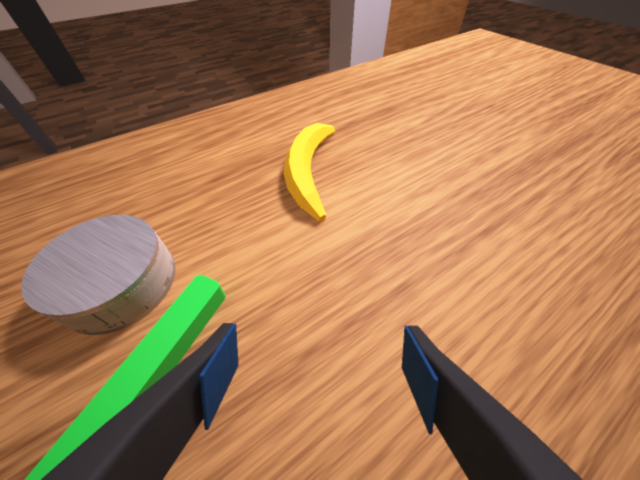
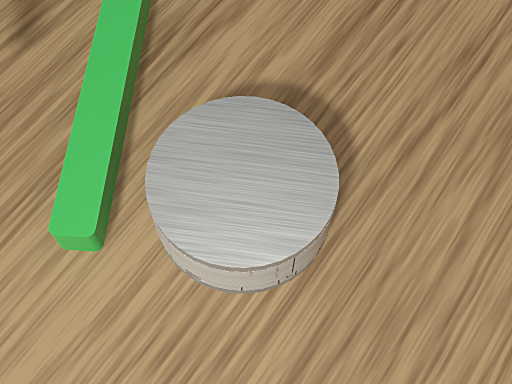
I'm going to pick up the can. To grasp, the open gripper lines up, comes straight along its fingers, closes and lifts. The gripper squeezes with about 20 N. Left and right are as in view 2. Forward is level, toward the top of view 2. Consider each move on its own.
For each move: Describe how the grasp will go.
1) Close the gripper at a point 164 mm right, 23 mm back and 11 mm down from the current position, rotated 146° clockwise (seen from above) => The fingers miss it, and close on air.
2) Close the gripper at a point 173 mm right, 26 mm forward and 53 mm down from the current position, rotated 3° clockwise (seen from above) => A finger catches its edge, and pushes it aside.
